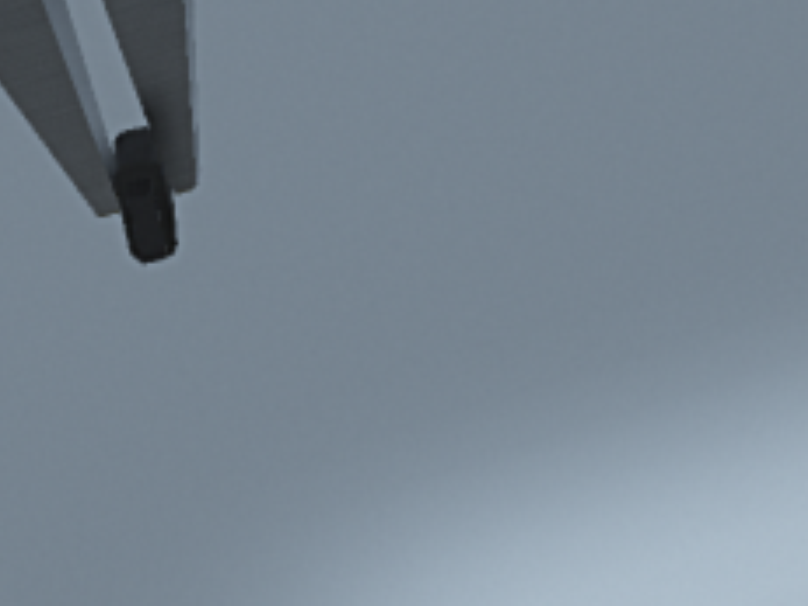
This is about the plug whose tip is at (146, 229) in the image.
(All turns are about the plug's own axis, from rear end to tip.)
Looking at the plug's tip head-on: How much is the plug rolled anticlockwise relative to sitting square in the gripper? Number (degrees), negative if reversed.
-7
